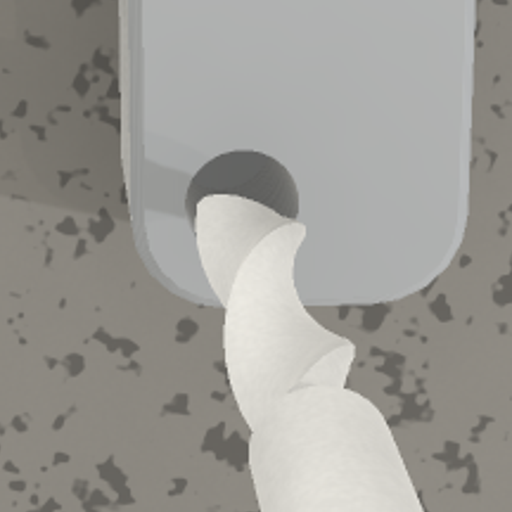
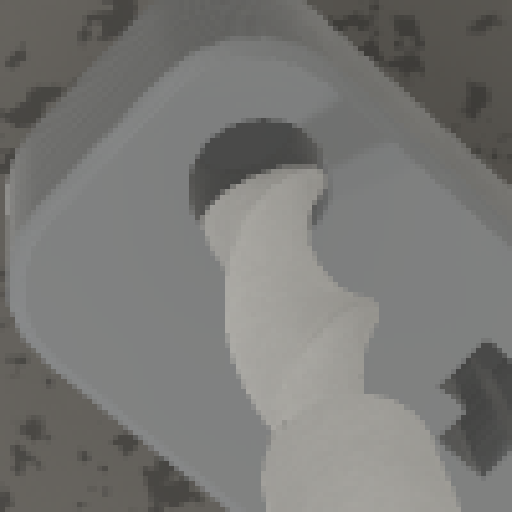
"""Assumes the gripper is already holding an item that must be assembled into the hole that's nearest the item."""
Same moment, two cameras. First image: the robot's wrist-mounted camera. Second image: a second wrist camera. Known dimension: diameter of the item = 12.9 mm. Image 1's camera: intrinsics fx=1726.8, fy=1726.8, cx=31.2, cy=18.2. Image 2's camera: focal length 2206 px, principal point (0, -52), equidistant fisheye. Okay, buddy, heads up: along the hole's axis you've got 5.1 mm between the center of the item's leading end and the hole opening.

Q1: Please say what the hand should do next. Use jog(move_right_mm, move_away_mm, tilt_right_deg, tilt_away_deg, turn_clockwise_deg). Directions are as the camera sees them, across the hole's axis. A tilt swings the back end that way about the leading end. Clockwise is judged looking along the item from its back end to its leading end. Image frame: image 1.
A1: jog(0.2, -0.3, 0, 0, 0)

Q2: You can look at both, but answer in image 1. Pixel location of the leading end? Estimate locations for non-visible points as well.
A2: (245, 222)

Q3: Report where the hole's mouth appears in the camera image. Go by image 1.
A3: (242, 204)

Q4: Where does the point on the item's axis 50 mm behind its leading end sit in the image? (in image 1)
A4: (308, 414)

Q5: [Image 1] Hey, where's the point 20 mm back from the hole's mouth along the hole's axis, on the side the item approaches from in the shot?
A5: (262, 265)

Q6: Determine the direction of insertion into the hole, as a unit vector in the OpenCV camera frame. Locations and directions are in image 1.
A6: [0.00, -0.24, 0.97]

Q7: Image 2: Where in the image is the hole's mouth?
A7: (259, 187)

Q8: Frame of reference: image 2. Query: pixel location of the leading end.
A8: (263, 202)

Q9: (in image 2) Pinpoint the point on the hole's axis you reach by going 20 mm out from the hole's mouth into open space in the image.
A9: (284, 263)

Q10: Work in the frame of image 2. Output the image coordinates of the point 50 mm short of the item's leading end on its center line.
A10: (337, 431)

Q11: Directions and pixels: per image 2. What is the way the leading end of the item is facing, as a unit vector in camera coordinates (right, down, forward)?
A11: [0.00, -0.24, 0.97]

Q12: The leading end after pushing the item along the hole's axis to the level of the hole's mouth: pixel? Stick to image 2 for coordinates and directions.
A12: (257, 183)

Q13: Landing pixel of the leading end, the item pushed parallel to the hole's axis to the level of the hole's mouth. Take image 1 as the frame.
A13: (241, 207)
